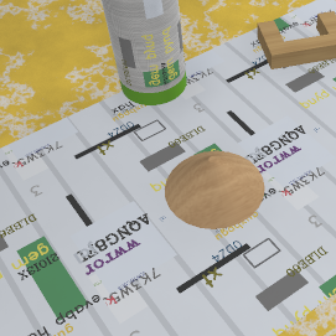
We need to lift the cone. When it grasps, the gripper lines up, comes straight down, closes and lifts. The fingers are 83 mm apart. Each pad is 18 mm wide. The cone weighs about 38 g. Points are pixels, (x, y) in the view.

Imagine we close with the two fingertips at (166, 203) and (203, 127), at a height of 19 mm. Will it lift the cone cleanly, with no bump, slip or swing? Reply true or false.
false
